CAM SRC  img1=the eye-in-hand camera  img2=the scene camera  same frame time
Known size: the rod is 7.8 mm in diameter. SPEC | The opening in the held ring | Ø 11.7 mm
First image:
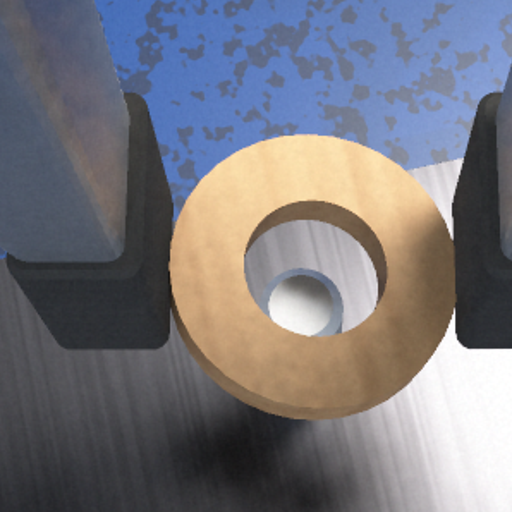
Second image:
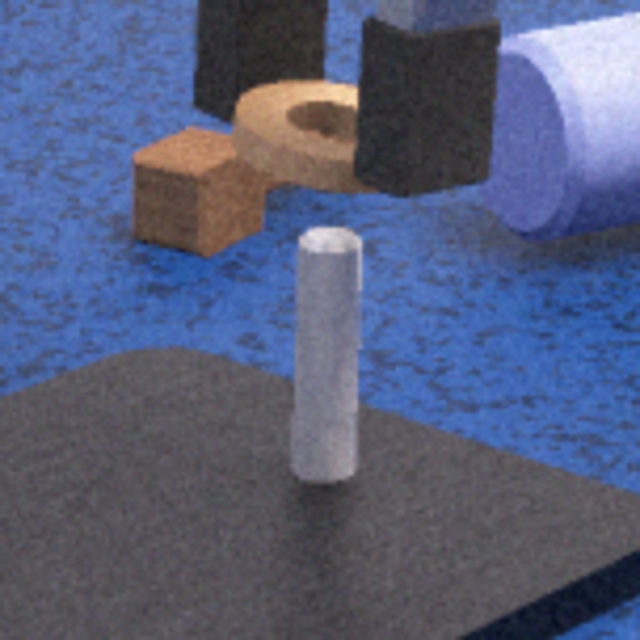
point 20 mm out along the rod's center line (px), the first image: [298, 233]
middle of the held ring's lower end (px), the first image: [309, 284]
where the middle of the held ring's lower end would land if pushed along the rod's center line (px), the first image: [309, 317]
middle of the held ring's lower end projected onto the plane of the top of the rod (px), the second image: [326, 238]
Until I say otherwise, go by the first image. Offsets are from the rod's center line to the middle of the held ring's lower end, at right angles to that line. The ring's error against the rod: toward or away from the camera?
Toward
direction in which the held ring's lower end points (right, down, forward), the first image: [-0.14, 0.28, 0.95]
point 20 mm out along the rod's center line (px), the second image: [335, 68]
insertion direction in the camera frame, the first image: [0.00, 0.22, 0.98]
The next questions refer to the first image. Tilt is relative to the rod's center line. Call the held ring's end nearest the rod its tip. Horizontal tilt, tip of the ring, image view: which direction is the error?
Left
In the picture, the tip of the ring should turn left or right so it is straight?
right
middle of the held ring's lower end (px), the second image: [329, 153]
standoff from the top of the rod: 10.3 mm
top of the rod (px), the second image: [330, 234]
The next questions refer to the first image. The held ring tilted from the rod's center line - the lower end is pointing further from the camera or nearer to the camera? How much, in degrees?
nearer, 3°
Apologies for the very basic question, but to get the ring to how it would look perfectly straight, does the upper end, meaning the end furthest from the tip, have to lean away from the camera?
No
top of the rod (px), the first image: [301, 305]
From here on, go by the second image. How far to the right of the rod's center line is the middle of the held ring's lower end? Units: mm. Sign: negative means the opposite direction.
-0.5
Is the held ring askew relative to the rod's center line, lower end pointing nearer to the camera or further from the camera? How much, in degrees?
further, 4°
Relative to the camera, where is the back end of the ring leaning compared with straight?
Toward the camera
